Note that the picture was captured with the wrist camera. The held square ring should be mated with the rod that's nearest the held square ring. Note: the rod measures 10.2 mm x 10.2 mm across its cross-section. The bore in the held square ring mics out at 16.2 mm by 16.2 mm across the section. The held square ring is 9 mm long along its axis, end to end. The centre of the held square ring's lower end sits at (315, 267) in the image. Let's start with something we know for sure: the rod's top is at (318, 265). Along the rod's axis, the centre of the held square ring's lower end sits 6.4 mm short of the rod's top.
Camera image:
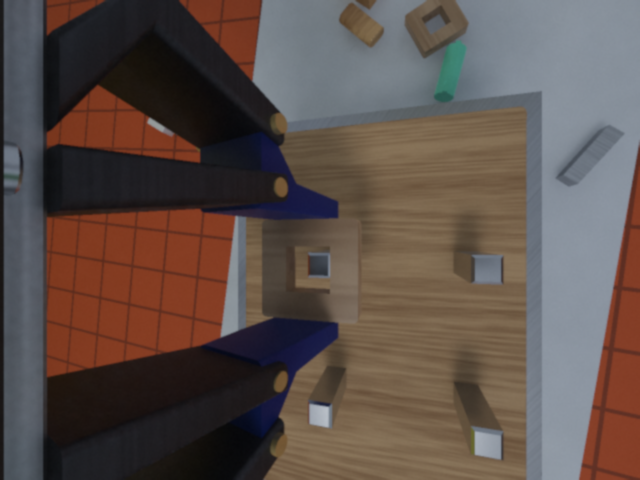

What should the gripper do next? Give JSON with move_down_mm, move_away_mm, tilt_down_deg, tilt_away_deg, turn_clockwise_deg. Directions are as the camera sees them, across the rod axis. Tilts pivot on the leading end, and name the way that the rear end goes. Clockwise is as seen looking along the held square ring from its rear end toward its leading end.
{"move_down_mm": -0.1, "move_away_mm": 0.3, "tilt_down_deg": 0, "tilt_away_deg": 0, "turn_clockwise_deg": 0}
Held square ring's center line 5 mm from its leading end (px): (311, 268)
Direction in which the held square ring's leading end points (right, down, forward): [0.27, -0.01, 0.96]
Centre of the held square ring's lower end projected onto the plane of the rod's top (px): (319, 265)
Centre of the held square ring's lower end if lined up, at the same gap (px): (314, 267)
